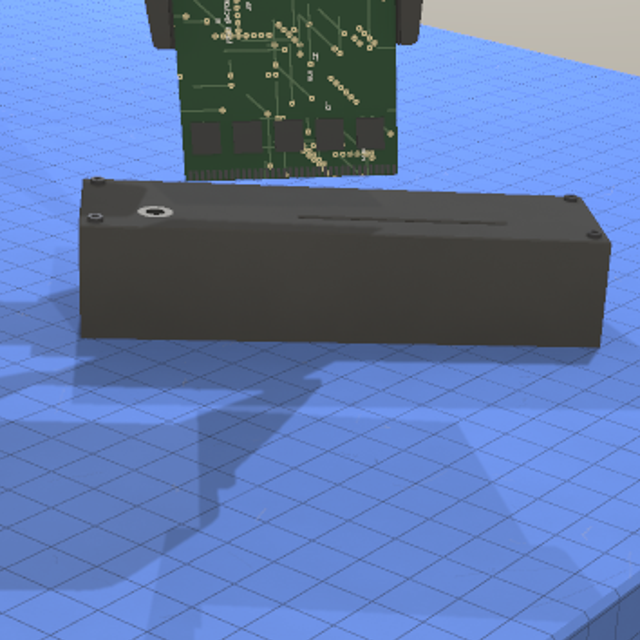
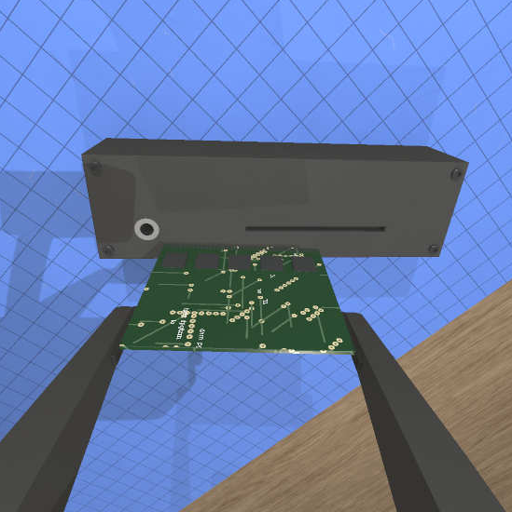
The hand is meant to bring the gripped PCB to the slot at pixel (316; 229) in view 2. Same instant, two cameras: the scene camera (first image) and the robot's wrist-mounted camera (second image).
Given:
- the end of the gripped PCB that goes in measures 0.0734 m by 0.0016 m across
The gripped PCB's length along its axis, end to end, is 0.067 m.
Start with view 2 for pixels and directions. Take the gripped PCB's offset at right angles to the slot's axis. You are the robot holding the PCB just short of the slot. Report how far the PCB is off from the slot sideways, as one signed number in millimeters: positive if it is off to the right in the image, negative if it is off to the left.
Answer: -38 mm
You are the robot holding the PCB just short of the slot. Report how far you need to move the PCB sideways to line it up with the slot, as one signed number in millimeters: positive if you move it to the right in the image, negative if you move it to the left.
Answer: +38 mm
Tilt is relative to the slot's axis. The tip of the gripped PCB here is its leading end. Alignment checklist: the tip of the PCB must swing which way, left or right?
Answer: left
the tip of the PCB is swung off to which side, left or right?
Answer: right
